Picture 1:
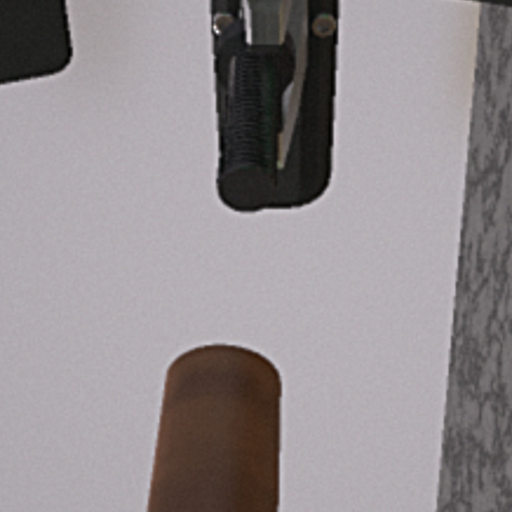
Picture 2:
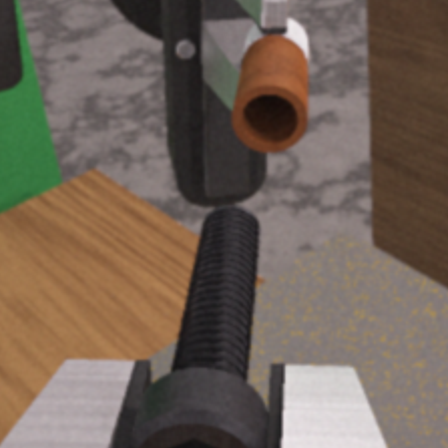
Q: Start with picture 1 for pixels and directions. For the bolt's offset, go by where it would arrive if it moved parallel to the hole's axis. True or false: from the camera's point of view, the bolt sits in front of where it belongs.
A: True

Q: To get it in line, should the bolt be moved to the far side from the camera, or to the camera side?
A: To the far side from the camera, 3.8 mm.

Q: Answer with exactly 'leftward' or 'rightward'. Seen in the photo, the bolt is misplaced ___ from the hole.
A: rightward

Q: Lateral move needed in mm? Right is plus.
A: -0.9 mm

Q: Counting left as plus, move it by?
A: 0.9 mm
